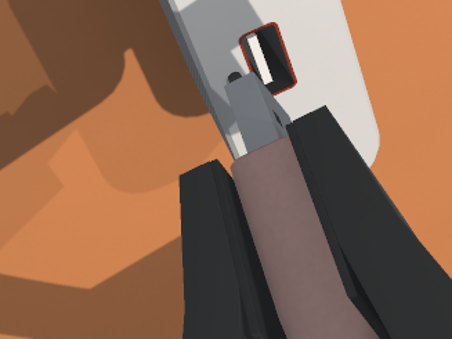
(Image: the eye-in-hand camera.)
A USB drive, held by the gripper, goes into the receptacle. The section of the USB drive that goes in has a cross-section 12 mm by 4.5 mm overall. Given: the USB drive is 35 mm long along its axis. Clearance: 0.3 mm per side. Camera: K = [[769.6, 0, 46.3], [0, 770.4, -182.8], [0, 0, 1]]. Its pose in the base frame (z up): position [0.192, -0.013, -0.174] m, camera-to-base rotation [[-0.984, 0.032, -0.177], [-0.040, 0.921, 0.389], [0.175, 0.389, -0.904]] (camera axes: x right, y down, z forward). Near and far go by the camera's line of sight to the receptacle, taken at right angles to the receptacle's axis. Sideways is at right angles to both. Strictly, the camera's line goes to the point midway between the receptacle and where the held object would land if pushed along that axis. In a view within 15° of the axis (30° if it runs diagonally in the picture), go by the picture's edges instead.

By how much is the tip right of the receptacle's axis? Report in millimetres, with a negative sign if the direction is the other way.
-4.2
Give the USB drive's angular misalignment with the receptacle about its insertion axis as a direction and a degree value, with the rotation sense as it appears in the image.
anticlockwise 13 deg
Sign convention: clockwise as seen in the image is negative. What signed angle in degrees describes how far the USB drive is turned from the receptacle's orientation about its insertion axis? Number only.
13
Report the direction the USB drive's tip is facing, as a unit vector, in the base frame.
[-0.08, -0.13, -0.99]
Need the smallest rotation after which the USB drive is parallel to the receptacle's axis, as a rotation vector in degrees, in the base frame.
[8, -5, 0]
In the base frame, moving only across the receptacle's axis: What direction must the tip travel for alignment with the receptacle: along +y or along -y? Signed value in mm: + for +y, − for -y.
-0.8
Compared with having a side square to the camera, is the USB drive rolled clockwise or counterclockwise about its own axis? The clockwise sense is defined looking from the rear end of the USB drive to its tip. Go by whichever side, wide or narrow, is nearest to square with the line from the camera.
Counterclockwise
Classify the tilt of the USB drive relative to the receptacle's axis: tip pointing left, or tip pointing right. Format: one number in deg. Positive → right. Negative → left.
8
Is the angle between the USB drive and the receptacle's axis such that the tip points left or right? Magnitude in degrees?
8° right
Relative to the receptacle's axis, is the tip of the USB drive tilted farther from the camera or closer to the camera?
Closer
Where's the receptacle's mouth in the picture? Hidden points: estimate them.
(268, 61)
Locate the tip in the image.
(256, 100)
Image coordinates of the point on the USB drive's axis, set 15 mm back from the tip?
(297, 203)
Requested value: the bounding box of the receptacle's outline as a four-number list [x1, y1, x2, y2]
[240, 23, 295, 98]
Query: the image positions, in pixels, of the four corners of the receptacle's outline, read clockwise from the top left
(240, 38), (273, 23), (295, 83), (263, 98)
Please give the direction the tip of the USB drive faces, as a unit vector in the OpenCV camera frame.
[-0.09, -0.51, 0.86]
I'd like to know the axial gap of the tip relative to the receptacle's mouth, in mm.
6.3
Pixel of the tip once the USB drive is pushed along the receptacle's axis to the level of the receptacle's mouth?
(238, 69)
